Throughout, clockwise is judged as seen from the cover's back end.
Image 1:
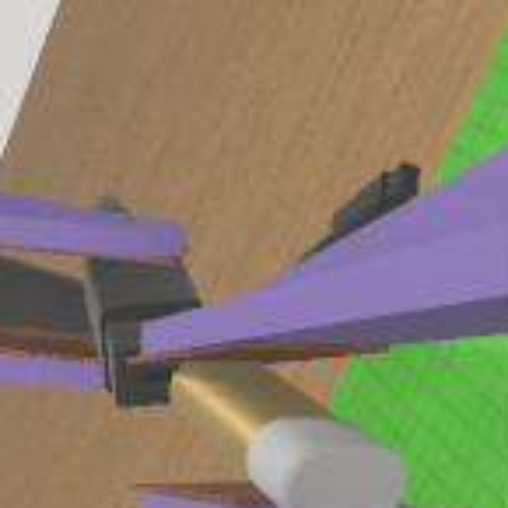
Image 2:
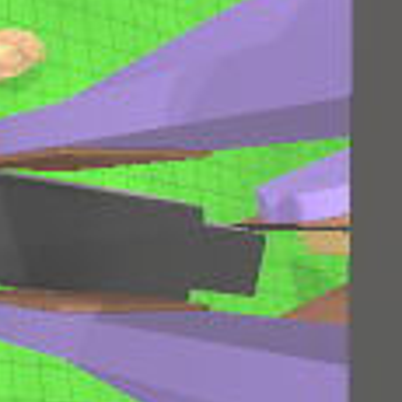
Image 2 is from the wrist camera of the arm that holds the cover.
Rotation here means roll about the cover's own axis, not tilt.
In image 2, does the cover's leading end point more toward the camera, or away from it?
Away
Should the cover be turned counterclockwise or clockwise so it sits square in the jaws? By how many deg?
Counterclockwise, 9°
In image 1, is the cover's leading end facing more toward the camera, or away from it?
Toward
